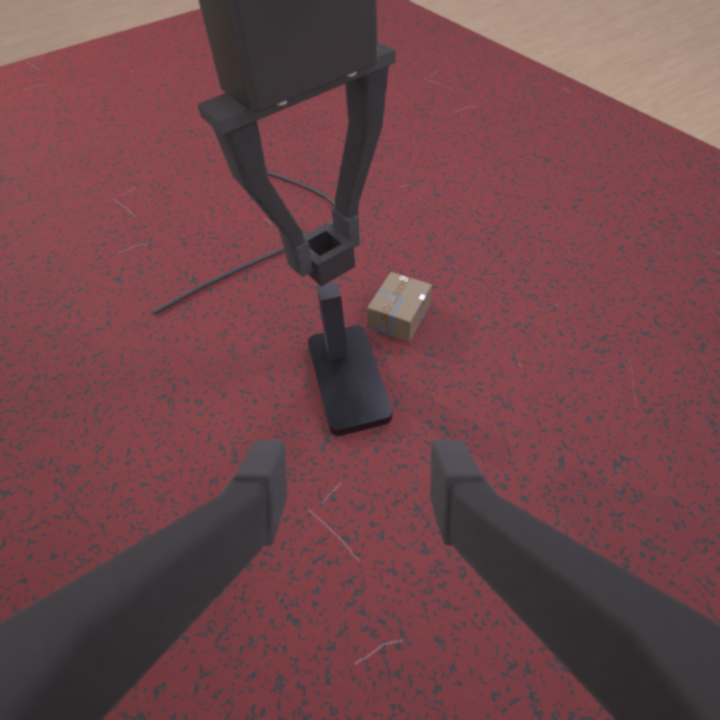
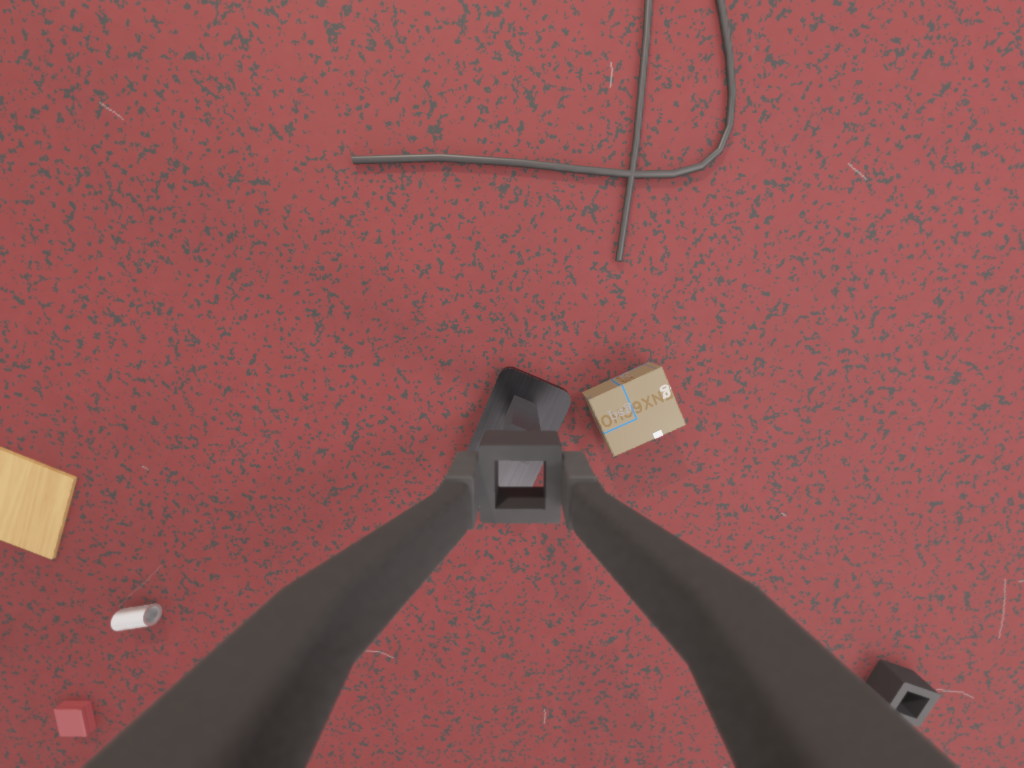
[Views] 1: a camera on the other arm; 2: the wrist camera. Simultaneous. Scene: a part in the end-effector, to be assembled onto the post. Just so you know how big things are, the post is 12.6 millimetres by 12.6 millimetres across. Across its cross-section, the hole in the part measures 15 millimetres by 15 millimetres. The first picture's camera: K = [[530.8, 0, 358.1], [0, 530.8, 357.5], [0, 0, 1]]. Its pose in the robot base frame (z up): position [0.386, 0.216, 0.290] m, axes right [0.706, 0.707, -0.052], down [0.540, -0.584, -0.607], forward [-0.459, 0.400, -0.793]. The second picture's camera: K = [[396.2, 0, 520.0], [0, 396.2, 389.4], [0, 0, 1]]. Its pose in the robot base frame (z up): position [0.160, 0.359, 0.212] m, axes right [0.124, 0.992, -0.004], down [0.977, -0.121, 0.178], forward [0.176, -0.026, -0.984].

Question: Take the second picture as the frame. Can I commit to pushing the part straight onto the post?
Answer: Not yet. Turn the part 23.4 degrees clockwise, as seen from its rear end. Then push it straight on.
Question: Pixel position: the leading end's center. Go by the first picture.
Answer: [326, 265]
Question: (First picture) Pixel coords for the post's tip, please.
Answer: [328, 290]
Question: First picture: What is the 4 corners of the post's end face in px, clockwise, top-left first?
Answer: [316, 285], [336, 281], [341, 295], [320, 300]
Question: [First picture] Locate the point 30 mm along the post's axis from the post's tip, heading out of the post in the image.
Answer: [323, 251]
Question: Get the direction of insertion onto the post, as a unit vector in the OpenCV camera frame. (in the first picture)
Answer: [0.05, 0.61, 0.79]
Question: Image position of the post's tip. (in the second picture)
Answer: [520, 444]
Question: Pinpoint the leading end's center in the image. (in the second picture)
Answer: [520, 465]
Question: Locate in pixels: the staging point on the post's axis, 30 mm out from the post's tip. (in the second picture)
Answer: [519, 475]
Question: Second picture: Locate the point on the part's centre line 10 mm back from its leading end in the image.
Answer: [520, 476]
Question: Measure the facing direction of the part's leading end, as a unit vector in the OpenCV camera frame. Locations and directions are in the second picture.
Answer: [0.01, -0.17, 0.98]
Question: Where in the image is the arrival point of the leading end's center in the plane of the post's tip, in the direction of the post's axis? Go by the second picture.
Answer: [521, 446]
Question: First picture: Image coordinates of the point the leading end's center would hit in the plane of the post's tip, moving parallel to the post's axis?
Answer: [329, 290]
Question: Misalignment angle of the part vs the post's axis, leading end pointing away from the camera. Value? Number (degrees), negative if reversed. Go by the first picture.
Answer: 0.1
